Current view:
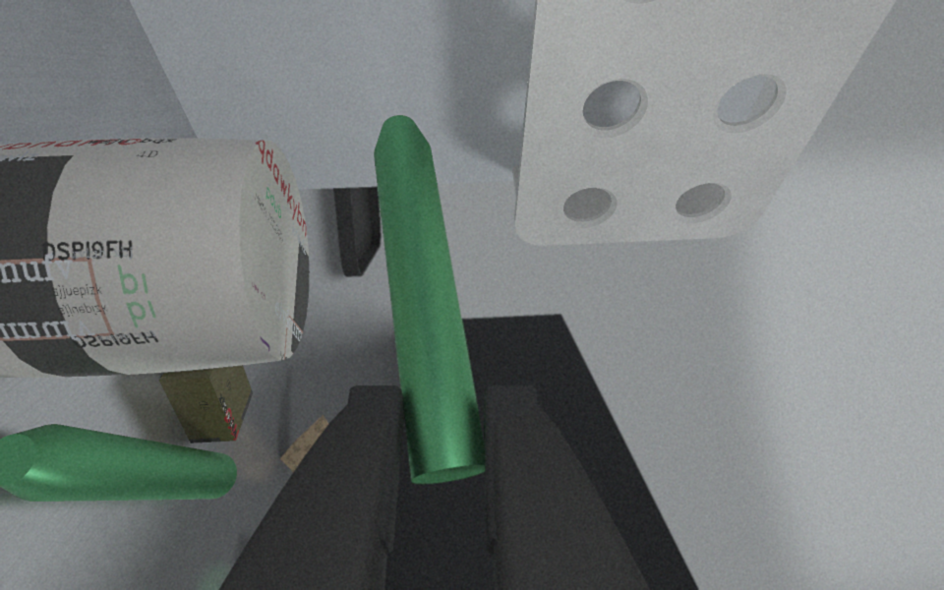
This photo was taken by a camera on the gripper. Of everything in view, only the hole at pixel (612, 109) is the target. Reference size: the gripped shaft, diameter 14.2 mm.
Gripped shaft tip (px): (398, 128)
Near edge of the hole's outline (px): (613, 84)
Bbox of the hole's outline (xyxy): [583, 84, 642, 133]
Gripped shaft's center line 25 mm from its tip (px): (410, 207)
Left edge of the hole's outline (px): (583, 115)
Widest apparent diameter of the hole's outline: 62 px
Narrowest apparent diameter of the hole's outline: 45 px
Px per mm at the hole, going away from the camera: 3.1
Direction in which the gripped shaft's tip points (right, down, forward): [-0.17, -0.88, 0.45]
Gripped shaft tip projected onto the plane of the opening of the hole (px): (399, 105)
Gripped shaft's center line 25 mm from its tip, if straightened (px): (397, 198)
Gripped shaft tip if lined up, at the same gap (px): (620, 131)

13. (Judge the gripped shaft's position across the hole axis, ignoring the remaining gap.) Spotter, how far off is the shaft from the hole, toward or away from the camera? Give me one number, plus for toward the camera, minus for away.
+14.7 mm

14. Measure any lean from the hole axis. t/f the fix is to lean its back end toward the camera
true

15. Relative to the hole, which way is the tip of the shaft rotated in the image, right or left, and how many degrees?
Left, 5 degrees

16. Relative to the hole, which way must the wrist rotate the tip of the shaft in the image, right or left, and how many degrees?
Right, 5 degrees
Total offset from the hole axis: 57.6 mm
